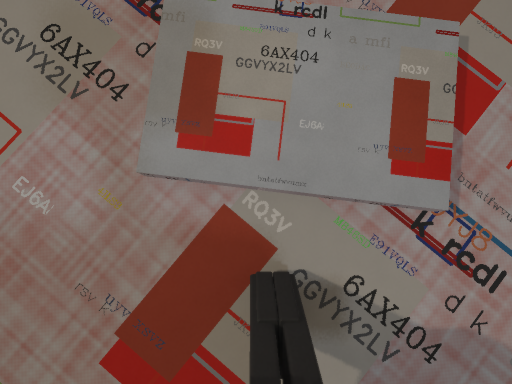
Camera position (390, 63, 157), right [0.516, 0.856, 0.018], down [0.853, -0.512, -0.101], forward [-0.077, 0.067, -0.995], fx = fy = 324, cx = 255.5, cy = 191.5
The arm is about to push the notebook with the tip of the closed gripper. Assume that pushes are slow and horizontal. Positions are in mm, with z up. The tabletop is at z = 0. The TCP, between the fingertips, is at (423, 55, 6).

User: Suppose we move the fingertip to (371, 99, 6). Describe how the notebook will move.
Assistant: It slides along with almost no turn.
